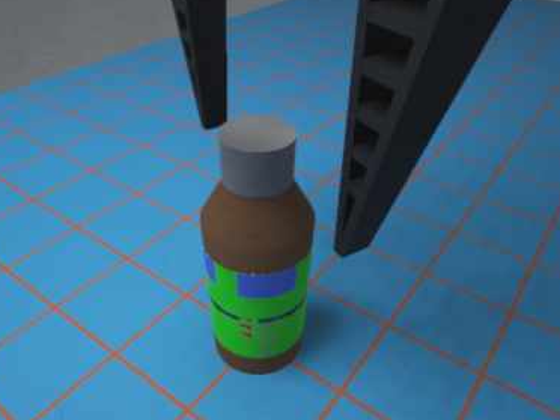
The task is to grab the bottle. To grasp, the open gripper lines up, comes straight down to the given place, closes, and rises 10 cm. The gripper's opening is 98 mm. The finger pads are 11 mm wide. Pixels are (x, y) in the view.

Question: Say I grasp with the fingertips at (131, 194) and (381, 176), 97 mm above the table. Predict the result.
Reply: It's held firmly, and lifts cleanly.
